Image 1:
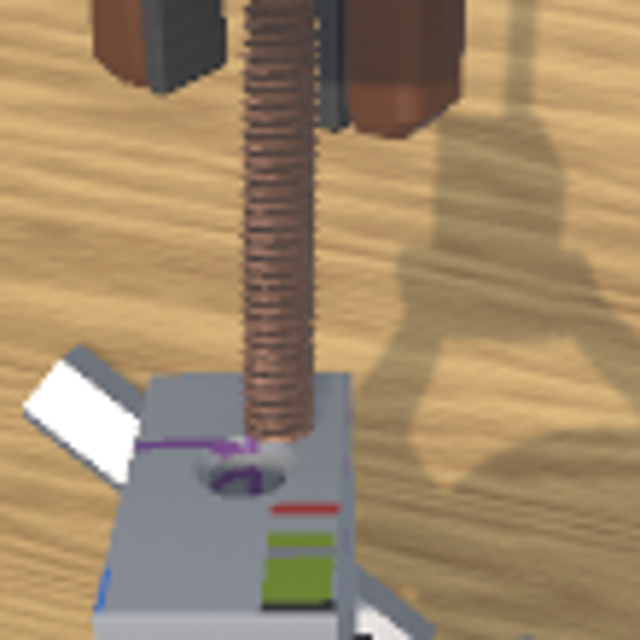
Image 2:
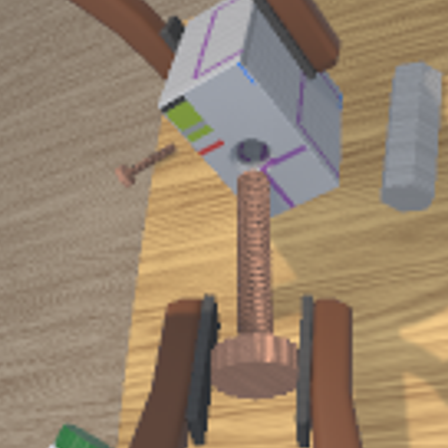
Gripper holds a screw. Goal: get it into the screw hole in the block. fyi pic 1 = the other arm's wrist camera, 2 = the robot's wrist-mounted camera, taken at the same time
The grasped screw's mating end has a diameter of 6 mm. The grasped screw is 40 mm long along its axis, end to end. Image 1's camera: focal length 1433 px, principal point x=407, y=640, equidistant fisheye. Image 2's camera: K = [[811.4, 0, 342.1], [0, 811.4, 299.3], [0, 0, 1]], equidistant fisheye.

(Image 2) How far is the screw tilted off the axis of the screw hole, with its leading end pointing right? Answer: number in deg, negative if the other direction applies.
-7
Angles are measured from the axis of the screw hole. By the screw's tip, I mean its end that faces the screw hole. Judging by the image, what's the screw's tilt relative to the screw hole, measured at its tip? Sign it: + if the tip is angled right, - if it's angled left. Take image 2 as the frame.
-7°
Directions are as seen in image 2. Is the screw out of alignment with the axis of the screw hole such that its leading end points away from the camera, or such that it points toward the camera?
toward
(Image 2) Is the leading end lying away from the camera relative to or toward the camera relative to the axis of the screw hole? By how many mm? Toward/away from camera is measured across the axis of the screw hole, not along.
4.4 mm away
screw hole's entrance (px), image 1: x=245, y=466
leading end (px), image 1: x=278, y=430
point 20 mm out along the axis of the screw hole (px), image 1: x=227, y=243
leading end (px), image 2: x=253, y=179
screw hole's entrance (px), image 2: x=252, y=157
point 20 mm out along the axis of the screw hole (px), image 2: x=240, y=233
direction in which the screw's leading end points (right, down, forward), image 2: [-0.07, -0.86, 0.51]
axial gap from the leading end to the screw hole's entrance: 0.8 mm
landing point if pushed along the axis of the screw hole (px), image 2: x=253, y=176
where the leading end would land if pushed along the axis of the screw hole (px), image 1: x=279, y=437
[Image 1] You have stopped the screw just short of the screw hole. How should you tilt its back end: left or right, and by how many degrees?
Left, 4°
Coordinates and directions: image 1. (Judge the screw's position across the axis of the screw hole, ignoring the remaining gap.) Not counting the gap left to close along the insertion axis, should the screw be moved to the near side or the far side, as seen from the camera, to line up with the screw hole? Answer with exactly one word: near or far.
near
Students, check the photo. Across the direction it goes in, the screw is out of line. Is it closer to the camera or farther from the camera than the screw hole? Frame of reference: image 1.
Farther
